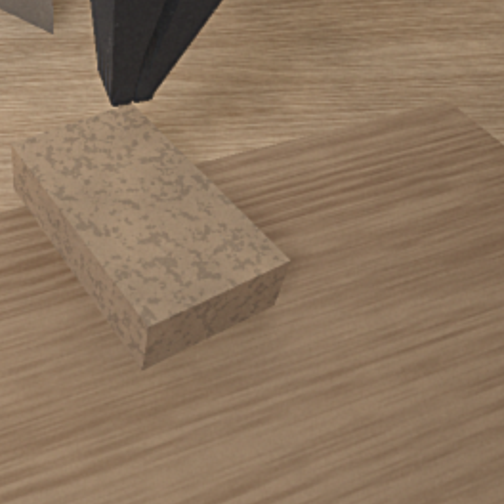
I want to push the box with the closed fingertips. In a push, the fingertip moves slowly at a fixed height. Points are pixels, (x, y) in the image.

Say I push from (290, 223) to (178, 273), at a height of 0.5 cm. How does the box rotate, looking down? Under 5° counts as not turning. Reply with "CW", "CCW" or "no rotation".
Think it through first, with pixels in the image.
In the image, it goes mostly left.
The center of mass is at (136, 220). Projected to the push's height, it's at (134, 235).
The push's line passes below the center of mass.
Pushing left, below the center of mass, turns it clockwise.
Answer: CW
